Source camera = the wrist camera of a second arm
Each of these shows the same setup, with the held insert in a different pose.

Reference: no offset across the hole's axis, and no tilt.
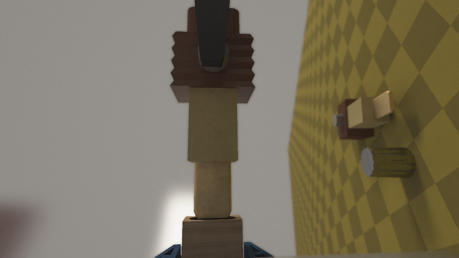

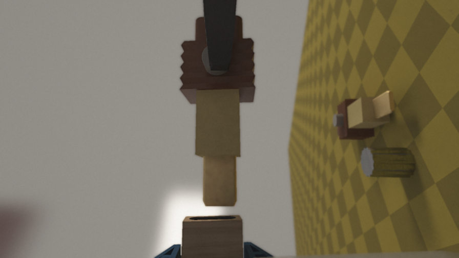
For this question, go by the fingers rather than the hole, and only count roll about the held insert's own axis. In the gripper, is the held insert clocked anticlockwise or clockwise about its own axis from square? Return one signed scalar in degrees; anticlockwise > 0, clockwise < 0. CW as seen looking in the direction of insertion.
-7.6
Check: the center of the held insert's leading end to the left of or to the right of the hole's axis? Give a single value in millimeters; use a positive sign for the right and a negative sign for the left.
2.5
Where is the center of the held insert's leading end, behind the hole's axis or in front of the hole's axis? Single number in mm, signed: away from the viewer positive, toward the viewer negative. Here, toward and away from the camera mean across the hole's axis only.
7.8
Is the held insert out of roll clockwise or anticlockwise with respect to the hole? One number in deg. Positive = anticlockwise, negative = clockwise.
-7.6
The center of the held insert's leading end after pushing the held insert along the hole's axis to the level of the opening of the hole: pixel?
(219,213)

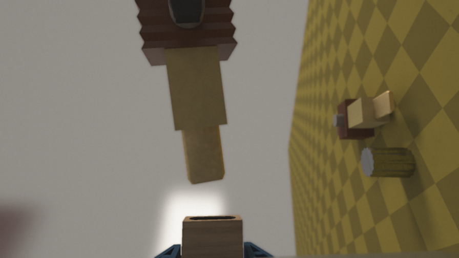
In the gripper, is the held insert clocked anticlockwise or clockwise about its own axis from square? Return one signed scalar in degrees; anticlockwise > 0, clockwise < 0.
0.0
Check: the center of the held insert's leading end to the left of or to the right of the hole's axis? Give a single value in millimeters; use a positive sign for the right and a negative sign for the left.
-1.9
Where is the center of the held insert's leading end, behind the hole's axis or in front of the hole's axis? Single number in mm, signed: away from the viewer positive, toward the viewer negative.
-0.7
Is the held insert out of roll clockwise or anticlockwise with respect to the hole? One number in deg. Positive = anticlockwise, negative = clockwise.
5.8
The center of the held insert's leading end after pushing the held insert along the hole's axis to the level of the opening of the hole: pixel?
(207,218)

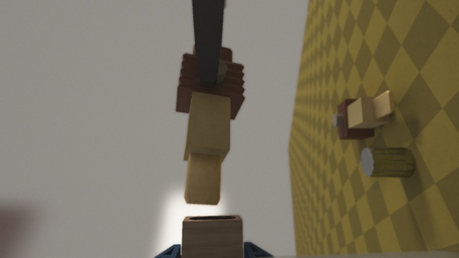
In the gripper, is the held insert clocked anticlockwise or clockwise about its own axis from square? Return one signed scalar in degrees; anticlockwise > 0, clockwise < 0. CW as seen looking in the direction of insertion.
9.5
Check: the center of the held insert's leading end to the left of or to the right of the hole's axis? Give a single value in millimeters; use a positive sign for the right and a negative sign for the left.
-3.7
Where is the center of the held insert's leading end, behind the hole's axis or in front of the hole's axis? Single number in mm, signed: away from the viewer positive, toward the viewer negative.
3.1
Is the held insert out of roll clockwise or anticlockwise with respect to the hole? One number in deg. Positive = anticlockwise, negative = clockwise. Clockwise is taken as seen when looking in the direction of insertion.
9.9
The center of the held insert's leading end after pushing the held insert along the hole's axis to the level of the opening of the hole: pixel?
(201,216)

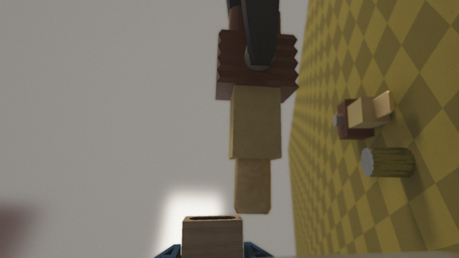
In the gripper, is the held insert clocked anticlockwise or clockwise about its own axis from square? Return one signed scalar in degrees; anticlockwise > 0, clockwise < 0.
0.0
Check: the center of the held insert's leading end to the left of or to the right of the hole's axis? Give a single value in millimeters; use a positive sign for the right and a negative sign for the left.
13.4
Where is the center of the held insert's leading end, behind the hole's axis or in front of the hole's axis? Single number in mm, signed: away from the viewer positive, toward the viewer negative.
1.2
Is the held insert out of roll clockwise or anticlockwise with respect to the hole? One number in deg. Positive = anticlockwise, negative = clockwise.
0.6
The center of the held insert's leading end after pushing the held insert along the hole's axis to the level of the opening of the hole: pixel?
(252,216)

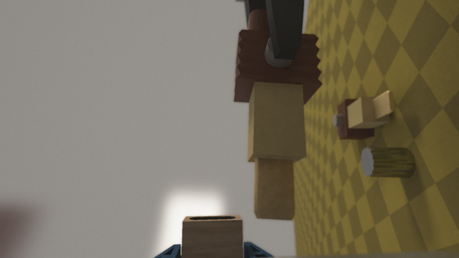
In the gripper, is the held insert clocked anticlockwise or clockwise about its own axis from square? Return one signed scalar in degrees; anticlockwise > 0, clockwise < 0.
-2.3
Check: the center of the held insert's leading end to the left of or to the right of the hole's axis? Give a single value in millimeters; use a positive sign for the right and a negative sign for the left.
19.6
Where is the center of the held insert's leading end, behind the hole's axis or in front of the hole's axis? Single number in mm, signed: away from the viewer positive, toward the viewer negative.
-5.4
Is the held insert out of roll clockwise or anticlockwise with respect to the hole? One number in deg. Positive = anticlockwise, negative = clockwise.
-2.4
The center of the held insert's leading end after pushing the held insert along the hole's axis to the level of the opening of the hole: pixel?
(274,221)

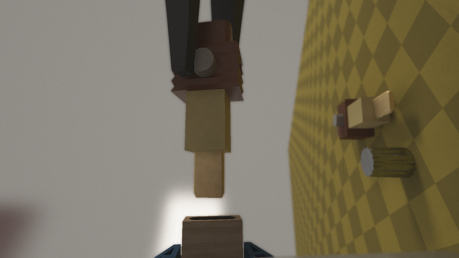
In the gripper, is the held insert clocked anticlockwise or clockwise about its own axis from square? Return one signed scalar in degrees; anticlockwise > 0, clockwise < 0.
22.4
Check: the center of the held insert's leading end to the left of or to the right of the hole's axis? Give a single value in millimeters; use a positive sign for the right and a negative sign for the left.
-1.4
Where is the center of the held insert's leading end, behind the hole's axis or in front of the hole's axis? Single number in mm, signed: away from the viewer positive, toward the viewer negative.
14.6
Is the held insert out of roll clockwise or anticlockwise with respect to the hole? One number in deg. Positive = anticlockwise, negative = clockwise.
-13.1
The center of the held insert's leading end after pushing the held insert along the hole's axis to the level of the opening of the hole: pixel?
(208,210)

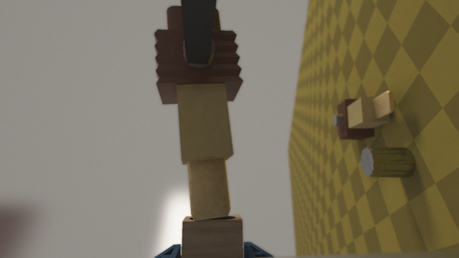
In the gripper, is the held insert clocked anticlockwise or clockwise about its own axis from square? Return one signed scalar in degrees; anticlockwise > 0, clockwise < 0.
2.5
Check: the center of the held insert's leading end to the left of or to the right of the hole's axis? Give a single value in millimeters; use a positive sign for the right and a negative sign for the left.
-0.4
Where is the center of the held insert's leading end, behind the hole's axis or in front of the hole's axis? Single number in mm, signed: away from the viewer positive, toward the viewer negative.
-3.9
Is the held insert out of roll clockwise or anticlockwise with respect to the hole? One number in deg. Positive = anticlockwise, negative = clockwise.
5.9
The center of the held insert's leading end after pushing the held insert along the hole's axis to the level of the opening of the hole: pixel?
(211,220)
